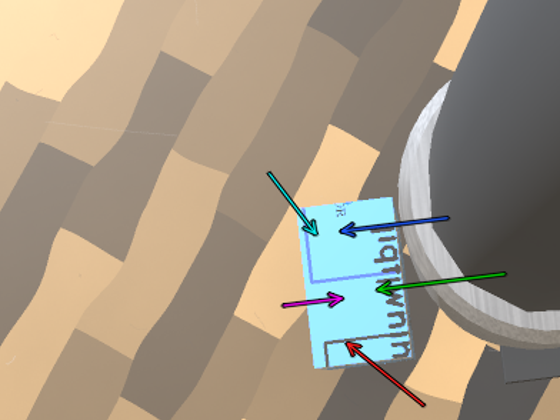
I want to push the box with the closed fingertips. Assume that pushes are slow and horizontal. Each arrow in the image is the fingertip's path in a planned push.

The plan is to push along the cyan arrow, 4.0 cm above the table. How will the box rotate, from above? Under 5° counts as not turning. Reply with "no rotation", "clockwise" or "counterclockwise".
no rotation
